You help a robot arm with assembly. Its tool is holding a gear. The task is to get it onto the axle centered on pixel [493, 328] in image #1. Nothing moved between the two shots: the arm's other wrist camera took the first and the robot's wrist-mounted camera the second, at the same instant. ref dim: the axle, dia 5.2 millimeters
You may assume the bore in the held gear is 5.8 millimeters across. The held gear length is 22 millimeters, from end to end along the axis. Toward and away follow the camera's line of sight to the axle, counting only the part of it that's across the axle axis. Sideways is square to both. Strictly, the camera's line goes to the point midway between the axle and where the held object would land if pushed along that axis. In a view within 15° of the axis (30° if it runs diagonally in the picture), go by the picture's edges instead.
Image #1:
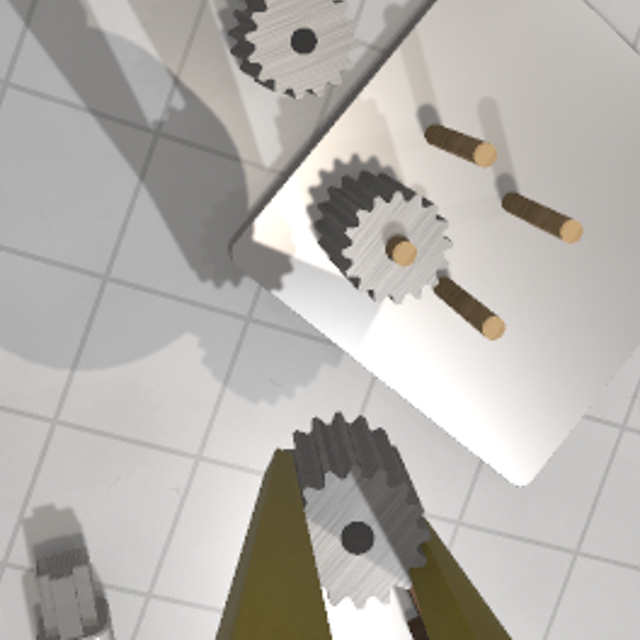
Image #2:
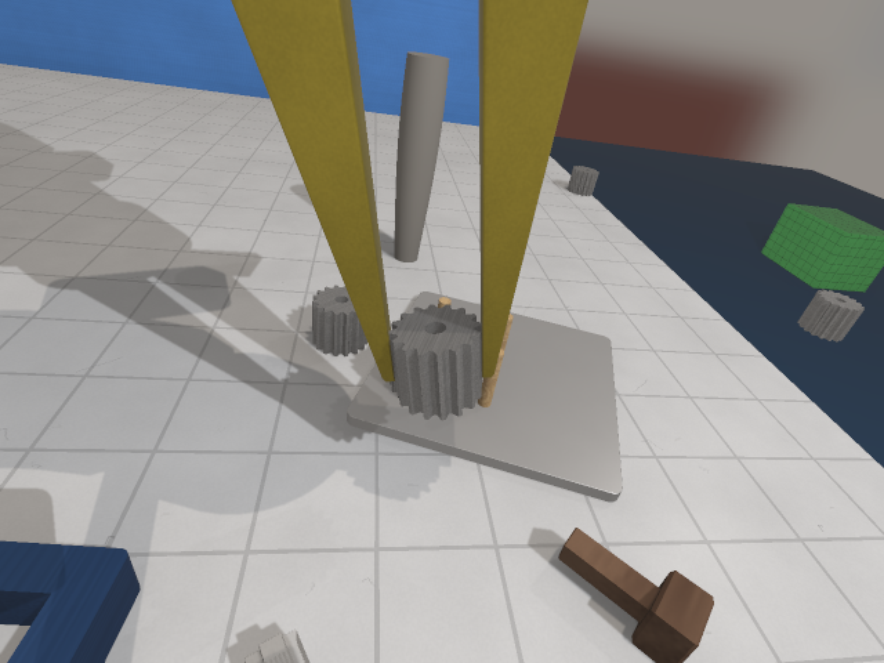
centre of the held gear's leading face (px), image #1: (340, 474)
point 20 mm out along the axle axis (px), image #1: (545, 370)
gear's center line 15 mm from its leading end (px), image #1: (351, 516)
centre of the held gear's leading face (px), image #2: (439, 390)
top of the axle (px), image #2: (497, 351)
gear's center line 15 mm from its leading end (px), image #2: (436, 348)
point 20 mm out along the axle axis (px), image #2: (509, 304)
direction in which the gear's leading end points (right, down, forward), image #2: [0.05, 0.83, 0.56]
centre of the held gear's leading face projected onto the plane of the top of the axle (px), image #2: (434, 415)
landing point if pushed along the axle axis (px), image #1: (326, 447)
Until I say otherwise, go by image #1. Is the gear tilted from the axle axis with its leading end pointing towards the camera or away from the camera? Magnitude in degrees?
10° away
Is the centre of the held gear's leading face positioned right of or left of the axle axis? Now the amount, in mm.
43.0 mm left
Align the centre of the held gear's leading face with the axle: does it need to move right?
yes
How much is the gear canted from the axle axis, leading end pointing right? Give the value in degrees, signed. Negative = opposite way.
5
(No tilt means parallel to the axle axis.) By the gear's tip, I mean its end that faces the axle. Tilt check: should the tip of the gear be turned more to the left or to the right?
left
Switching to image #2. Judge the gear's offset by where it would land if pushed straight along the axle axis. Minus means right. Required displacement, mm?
-15.5 mm
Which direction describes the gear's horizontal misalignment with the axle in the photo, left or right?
Left
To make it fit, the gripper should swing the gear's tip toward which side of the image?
Left
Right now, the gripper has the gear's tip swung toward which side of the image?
Right
